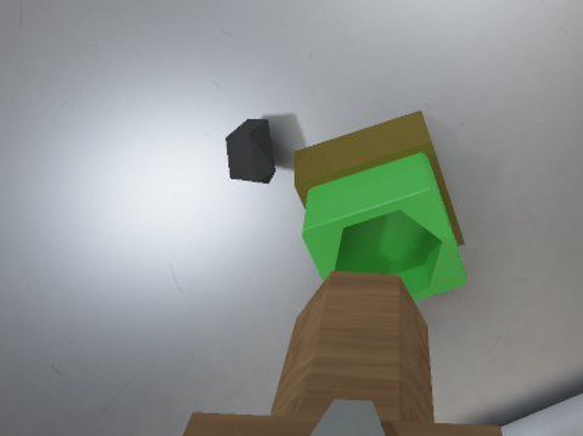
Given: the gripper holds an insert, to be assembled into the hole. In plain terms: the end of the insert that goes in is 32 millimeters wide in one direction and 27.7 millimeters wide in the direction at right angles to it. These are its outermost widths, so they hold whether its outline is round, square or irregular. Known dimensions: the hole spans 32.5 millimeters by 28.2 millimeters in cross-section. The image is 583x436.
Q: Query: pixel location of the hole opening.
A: (387, 259)

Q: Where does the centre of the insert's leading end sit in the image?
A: (362, 318)

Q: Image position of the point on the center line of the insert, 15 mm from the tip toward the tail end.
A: (358, 362)

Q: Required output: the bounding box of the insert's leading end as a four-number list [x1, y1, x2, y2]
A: [306, 273, 418, 361]

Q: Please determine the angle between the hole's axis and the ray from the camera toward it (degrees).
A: 35

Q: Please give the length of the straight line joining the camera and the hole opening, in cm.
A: 16.2 cm

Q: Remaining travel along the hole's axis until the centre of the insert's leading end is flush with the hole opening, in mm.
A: 21.7 mm

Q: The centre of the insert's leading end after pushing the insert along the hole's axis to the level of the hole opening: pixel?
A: (361, 265)

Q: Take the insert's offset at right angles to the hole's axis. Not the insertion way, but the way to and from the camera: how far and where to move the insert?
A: 1.4 mm closer to the camera

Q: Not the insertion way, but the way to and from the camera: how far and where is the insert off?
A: 1.4 mm too far from the camera

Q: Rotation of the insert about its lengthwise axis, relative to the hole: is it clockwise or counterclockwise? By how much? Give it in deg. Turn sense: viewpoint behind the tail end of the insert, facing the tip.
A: 22 deg clockwise

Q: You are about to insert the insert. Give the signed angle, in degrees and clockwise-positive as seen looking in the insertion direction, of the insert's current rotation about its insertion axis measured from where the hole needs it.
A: +22°

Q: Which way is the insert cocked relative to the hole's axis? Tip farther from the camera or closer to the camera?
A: Farther

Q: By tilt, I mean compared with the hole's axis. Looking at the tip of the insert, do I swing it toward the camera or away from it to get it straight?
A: Toward

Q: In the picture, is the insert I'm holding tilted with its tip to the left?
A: No

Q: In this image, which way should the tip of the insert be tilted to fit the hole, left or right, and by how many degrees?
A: Left, 5 degrees
